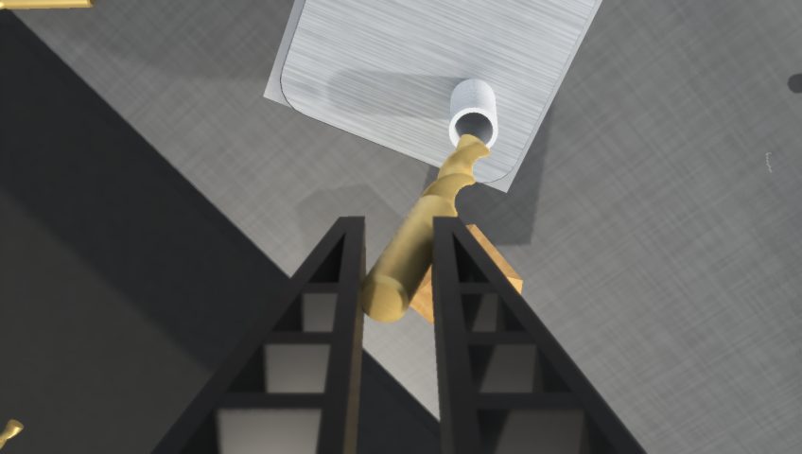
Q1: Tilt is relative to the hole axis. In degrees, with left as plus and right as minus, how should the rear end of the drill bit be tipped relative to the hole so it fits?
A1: -10°
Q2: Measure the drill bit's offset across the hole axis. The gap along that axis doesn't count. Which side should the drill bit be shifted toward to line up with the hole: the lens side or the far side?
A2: the lens side
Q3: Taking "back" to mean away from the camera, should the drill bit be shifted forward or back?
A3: forward
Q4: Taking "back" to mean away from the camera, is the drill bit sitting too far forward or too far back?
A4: too far back
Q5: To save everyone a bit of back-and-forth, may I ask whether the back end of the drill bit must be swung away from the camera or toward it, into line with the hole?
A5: Away
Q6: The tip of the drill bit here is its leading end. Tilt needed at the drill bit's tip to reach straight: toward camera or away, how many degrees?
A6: Toward, 4°
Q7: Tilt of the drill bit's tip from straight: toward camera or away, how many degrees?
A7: Away, 4°
